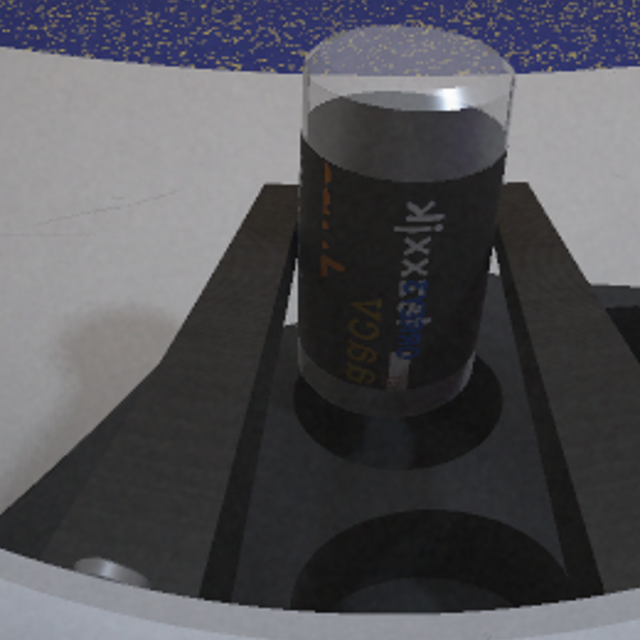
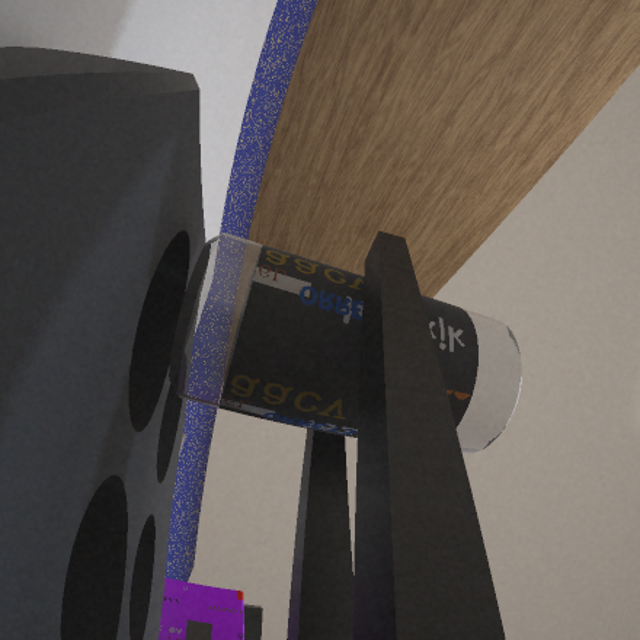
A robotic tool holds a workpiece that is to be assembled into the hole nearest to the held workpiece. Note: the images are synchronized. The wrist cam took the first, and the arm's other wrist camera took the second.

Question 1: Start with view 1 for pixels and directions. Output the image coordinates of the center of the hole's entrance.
(398, 394)

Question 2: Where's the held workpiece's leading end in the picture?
(384, 364)

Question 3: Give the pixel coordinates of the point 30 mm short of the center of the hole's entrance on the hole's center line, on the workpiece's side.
(402, 267)

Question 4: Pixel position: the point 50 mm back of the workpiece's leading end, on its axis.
(405, 120)

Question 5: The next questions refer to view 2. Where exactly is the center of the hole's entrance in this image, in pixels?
(161, 331)

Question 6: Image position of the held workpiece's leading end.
(189, 311)

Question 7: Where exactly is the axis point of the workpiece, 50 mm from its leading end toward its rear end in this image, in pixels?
(441, 377)

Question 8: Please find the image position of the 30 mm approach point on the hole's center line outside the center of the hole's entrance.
(326, 371)

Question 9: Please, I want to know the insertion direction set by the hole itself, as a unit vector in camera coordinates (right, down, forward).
[-0.92, -0.24, -0.31]

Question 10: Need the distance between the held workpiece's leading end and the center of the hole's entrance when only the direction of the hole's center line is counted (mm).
4 mm

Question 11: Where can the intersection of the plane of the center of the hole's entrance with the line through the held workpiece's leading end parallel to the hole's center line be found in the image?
(168, 305)

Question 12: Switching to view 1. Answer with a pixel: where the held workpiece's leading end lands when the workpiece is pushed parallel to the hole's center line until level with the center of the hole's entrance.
(384, 379)

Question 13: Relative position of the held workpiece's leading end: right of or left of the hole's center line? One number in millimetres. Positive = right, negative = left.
-2

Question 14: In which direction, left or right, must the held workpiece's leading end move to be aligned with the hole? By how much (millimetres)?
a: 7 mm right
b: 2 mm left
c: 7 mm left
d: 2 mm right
d

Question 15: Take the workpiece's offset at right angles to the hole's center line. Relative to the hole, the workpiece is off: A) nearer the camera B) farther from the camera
B

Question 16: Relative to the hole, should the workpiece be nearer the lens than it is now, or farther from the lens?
Nearer

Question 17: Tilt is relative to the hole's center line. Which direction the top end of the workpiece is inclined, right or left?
It is inclined to the right.

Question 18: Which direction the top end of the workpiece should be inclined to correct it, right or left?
It should be inclined to the left.

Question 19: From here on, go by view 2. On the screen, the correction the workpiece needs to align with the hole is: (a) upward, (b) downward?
(b) downward

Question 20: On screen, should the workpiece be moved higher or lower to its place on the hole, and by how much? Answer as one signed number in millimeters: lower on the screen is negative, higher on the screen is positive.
-5 mm
